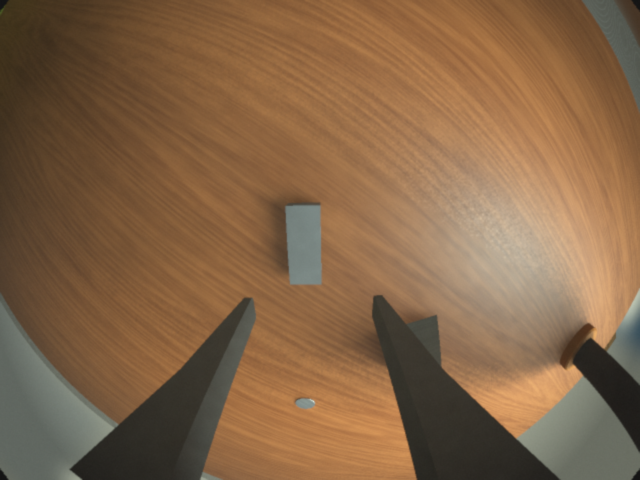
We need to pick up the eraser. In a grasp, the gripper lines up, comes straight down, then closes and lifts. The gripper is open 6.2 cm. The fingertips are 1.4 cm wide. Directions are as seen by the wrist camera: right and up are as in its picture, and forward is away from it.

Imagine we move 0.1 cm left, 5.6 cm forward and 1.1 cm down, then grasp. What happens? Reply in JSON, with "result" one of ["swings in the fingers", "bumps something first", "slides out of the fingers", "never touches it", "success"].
{"result": "never touches it"}

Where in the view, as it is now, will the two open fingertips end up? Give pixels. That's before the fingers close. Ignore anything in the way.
(272, 301) and (355, 299)
